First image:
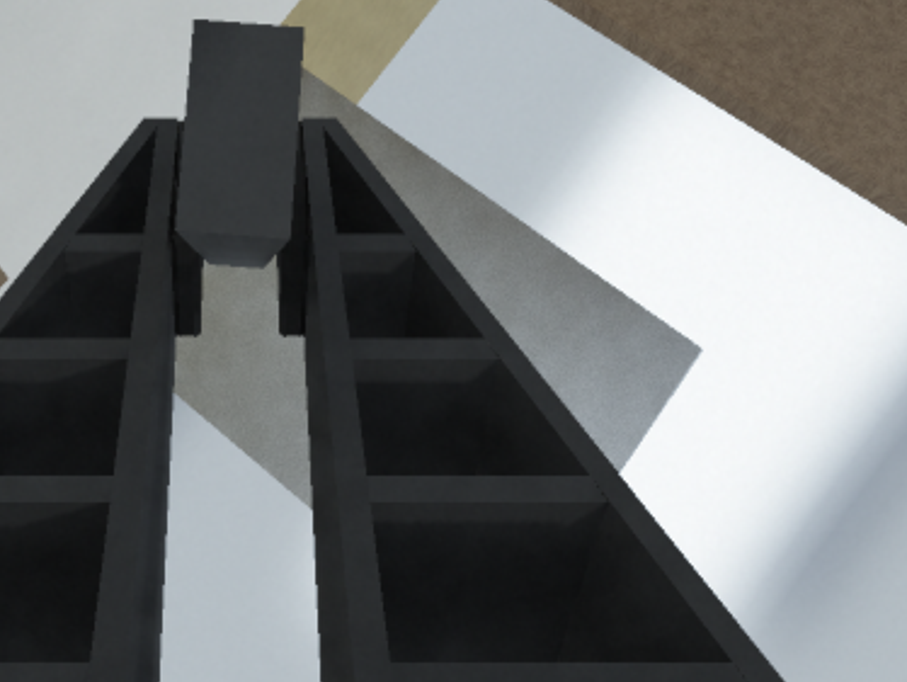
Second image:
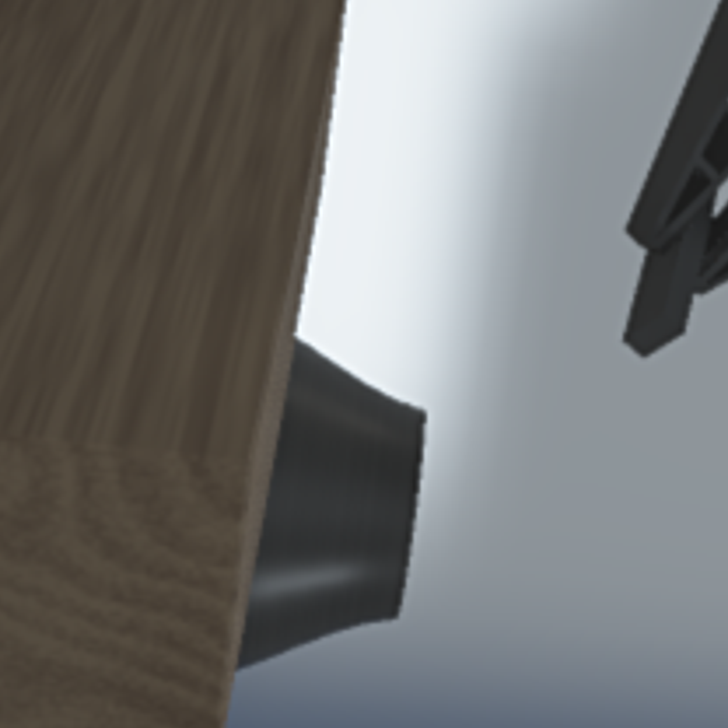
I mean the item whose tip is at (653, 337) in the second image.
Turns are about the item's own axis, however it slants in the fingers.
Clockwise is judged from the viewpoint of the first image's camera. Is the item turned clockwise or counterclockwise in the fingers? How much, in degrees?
clockwise, 4°
